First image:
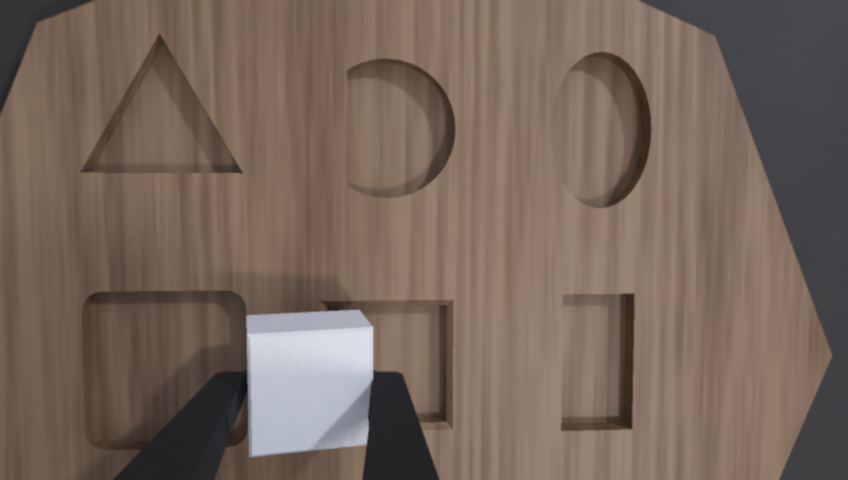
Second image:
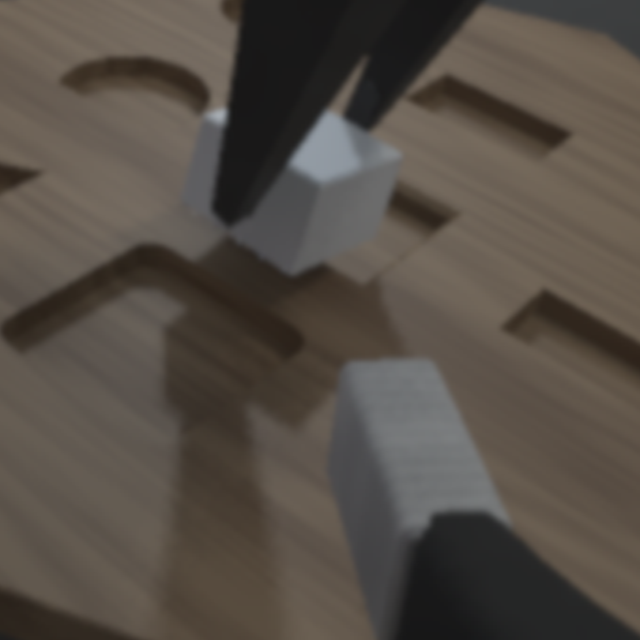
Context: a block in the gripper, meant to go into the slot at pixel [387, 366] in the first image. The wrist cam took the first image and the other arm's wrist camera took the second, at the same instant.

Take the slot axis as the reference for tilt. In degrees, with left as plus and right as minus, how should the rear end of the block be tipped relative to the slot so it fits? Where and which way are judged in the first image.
+11°

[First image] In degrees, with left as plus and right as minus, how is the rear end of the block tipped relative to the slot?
-11°

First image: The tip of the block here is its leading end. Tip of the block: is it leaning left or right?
Left.

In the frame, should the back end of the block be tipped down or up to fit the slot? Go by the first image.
up

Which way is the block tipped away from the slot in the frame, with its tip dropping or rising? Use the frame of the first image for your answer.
rising

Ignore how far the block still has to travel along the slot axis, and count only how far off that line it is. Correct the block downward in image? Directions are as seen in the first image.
Yes

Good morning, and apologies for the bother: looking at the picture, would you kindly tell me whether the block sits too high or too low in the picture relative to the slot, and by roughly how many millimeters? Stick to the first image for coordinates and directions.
Too high, by 2 mm

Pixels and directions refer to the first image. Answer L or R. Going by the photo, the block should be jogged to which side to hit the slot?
R

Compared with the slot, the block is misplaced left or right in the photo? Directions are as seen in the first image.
Left

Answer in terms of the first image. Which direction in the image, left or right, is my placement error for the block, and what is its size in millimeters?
Left, 23 mm
